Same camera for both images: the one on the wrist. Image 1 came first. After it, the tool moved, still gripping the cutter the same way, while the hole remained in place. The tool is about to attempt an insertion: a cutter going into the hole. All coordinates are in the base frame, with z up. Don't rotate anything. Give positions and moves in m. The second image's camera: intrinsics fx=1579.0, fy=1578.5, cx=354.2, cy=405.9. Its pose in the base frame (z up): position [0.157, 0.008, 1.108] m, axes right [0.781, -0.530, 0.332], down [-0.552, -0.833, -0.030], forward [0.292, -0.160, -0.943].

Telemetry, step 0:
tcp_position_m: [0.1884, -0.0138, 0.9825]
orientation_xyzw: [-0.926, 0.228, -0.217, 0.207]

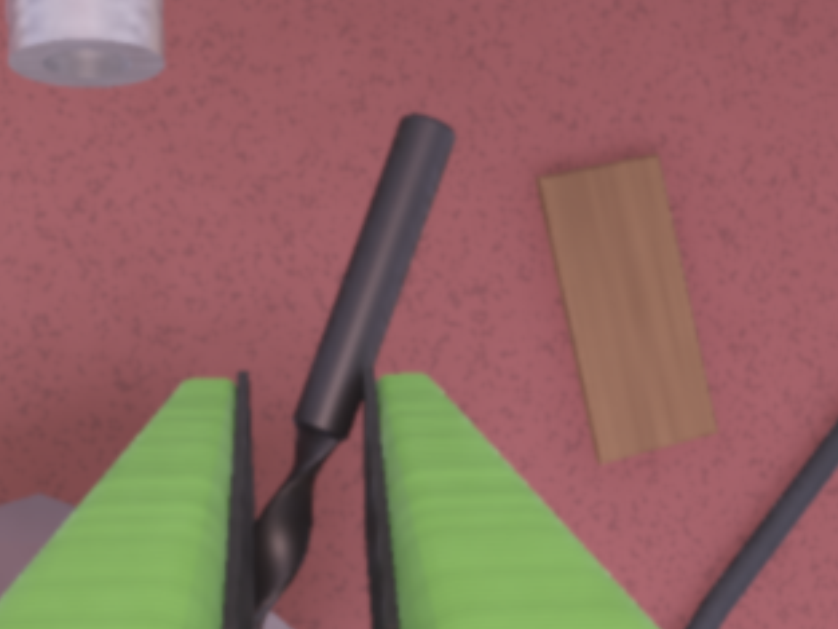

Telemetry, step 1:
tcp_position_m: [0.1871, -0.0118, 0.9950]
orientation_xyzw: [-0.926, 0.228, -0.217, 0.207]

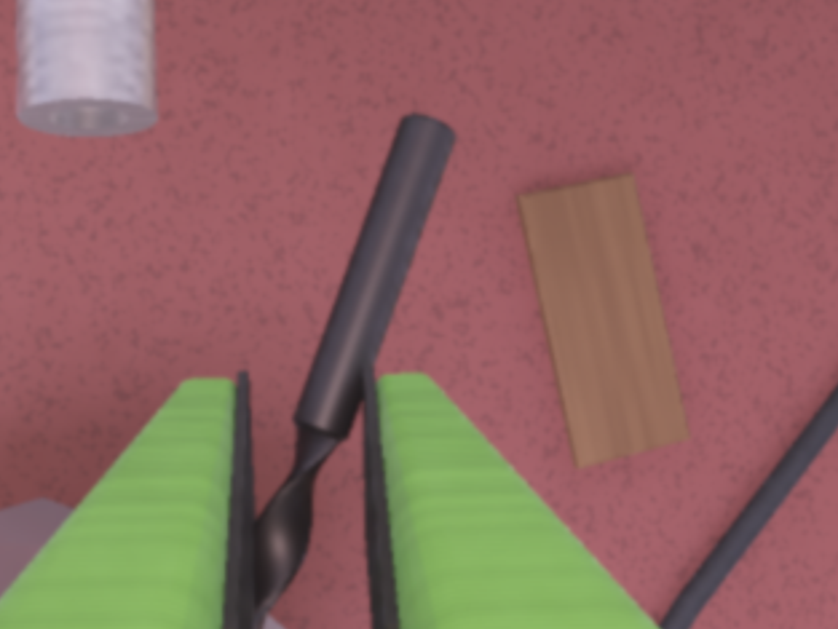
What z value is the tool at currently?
0.9950 m
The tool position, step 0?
[0.1884, -0.0138, 0.9825]
